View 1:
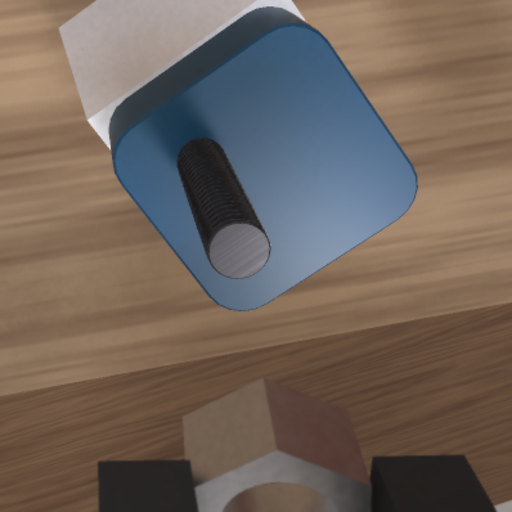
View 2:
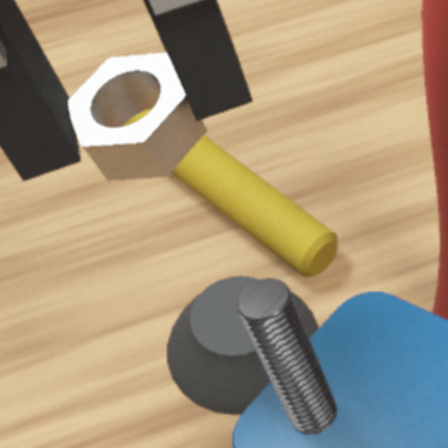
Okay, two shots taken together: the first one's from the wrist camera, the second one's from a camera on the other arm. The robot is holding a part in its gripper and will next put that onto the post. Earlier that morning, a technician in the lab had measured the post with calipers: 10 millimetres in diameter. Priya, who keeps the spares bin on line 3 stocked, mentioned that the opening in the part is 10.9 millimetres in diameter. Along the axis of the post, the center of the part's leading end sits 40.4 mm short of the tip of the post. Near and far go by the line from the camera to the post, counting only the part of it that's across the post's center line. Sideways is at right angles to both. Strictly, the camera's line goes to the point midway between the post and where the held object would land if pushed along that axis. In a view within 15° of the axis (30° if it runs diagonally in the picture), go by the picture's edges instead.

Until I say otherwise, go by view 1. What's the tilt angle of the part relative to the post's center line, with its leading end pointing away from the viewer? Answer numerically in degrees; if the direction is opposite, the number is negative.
-7

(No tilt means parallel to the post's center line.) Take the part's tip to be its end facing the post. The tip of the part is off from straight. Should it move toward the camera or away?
away

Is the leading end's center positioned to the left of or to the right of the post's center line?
left

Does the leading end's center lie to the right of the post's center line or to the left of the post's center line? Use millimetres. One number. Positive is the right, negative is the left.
-5.2

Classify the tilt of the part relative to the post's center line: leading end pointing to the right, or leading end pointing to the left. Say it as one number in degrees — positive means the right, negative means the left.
+7

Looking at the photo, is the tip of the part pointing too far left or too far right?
It's pointing too far right.

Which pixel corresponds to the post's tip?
(239, 251)

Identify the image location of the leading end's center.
(265, 445)

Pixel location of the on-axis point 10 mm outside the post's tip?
(253, 285)

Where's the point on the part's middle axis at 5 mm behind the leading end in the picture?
(273, 490)

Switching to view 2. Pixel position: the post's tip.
(262, 297)

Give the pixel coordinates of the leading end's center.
(150, 136)

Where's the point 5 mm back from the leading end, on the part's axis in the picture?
(135, 114)

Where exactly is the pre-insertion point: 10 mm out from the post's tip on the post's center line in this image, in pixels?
(246, 260)

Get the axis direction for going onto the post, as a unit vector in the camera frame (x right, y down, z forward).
[0.20, 0.68, 0.71]

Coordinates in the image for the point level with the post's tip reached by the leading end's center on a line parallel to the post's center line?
(232, 308)

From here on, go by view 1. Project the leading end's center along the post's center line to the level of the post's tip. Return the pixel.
(202, 251)
